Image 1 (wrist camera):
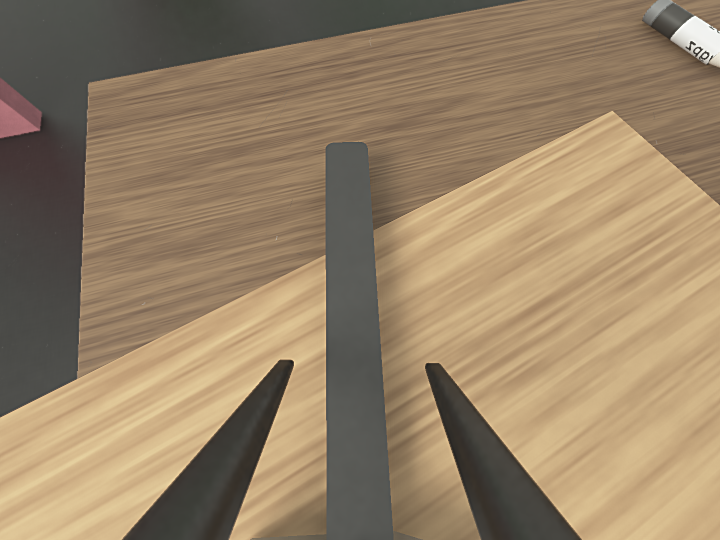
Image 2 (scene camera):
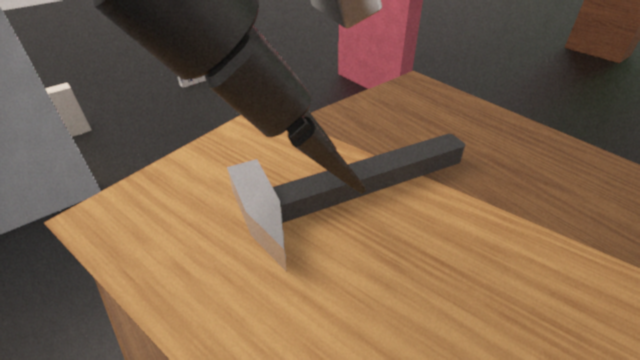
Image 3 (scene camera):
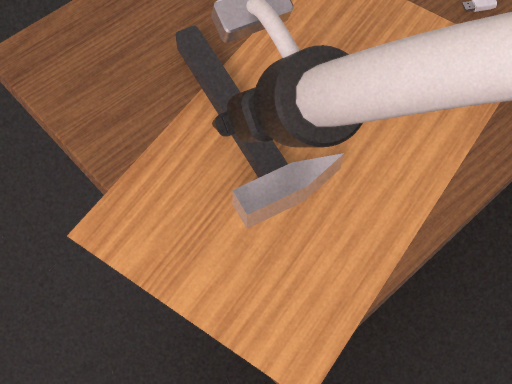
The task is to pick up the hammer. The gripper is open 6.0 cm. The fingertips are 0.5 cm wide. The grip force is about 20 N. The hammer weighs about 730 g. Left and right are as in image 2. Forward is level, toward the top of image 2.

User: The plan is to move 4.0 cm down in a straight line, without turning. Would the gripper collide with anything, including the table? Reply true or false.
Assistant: true
